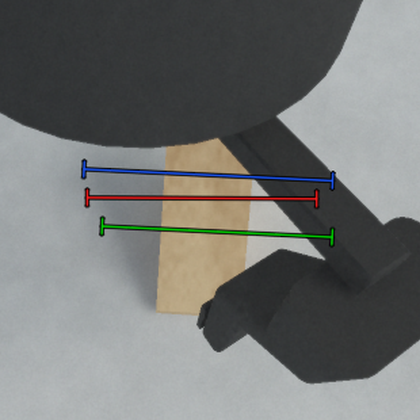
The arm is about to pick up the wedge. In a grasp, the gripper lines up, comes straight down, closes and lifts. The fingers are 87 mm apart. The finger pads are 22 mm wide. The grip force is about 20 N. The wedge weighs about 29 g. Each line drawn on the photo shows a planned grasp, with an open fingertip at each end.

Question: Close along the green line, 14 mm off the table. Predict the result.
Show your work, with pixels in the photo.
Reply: Open fingertips: (102, 226) and (332, 237)
Way in: clear.
The fingers overlap it by 19 mm from their tips.
Width at the pads: 31 mm
Once gripped, the pads press on it head-on.
Weight: about 29 g
Center of mass: (203, 203), 10 mm horizontally from the middle of where it's gripped
The pads can hold that.
Answer: It's held firmly, and lifts cleanly.
